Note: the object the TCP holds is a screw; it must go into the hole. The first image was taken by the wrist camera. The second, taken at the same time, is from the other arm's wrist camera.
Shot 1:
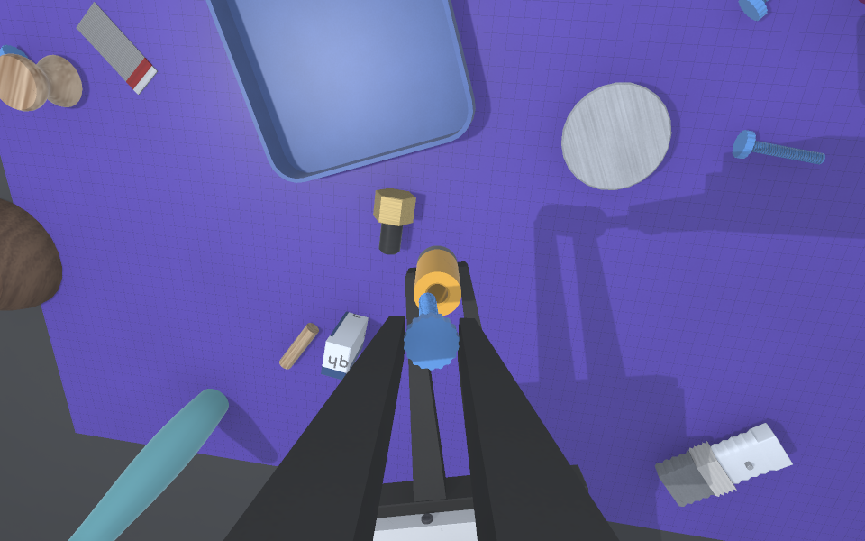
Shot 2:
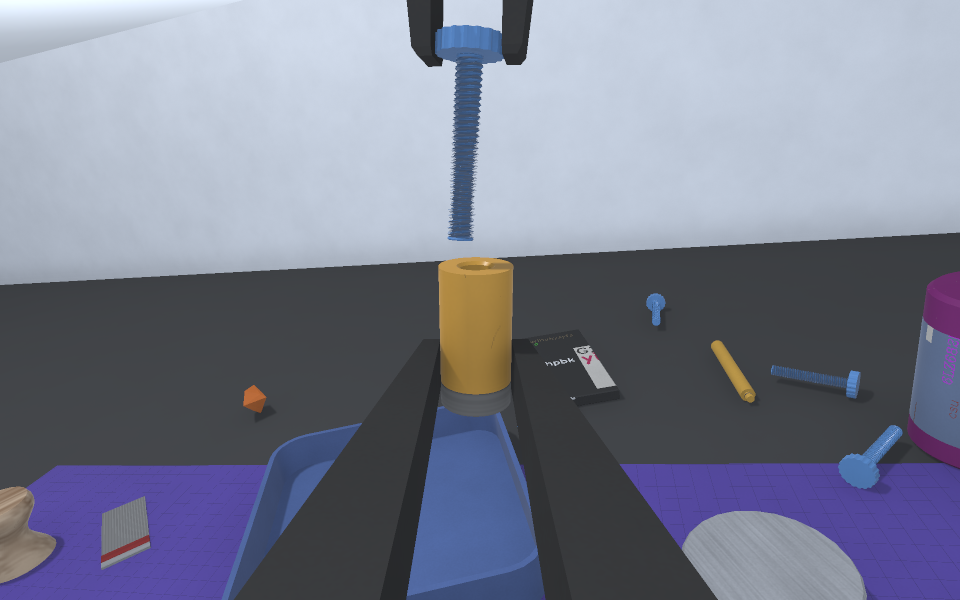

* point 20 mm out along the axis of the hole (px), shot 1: [437, 318]
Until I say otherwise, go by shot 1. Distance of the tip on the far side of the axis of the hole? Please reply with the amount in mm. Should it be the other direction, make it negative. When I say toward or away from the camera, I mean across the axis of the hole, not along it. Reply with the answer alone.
0
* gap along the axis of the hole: 6 mm
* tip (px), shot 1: [427, 300]
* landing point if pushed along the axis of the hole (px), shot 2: [460, 265]
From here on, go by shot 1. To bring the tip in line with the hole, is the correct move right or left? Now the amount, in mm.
right, 3 mm
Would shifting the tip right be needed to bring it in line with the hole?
yes
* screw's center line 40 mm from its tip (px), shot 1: [431, 341]
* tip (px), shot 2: [460, 239]
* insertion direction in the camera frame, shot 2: [0.00, 0.95, 0.31]
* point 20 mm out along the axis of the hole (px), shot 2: [475, 172]
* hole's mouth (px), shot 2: [475, 265]
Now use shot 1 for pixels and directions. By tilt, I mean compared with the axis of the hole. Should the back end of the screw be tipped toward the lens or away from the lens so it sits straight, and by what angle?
Away from the lens, 7°
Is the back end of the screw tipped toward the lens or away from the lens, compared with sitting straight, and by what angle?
Toward the lens, 7°
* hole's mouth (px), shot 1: [437, 294]
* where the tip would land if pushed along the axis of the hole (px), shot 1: [427, 294]
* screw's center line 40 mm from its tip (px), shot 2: [470, 44]
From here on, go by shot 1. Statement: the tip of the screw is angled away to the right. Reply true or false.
false
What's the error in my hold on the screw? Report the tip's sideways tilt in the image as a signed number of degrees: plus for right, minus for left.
-2°
